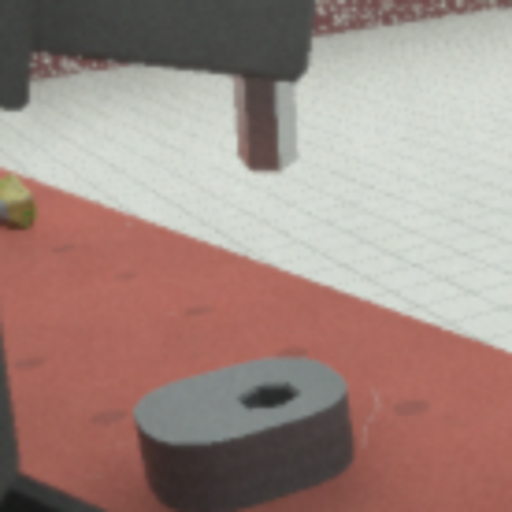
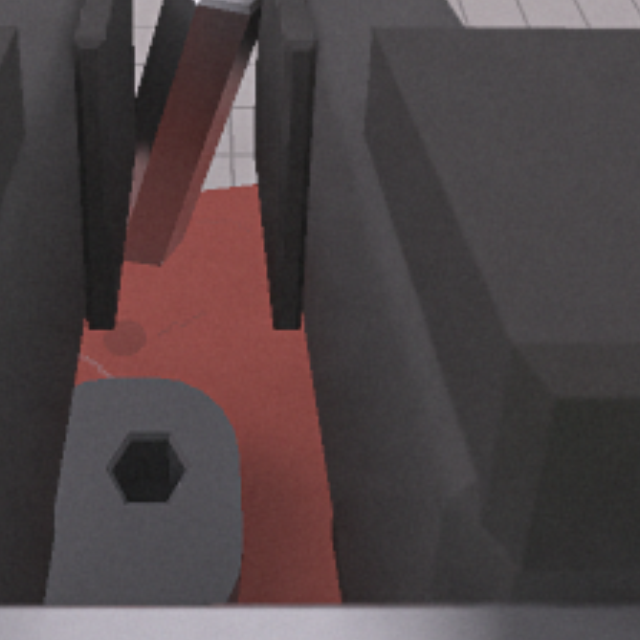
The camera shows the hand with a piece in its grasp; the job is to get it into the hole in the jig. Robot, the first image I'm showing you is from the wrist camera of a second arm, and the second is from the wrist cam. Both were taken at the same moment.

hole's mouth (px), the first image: (268, 395)
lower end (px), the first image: (268, 162)
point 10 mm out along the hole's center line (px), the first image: (260, 340)
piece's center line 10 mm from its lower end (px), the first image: (265, 102)
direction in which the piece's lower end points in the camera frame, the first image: [-0.02, 0.83, 0.55]
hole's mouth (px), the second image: (148, 467)
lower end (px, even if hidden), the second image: (140, 236)
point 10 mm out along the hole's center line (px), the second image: (146, 426)
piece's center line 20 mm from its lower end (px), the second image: (182, 106)
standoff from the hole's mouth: 38.8 mm
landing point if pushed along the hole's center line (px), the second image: (149, 426)
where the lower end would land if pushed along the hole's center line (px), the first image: (299, 386)
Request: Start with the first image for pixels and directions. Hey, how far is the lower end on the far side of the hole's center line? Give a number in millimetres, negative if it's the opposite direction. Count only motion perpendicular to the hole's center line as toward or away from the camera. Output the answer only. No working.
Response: +2.0
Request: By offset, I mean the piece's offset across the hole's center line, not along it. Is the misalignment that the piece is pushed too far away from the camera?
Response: Yes
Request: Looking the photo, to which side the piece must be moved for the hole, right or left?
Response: Left
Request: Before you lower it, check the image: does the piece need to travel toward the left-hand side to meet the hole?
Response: Yes
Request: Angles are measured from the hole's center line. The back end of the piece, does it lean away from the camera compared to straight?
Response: No
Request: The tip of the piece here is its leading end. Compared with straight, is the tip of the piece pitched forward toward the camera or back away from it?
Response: The tip is pitched back away from the camera.
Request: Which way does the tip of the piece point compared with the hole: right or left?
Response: Left
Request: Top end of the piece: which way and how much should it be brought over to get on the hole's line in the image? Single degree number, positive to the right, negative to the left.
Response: -4°
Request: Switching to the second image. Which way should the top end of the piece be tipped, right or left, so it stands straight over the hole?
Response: It should be tipped left.
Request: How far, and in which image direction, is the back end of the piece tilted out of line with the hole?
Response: 14° to the right
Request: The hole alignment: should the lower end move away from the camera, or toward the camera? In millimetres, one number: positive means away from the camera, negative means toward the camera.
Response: -5.7
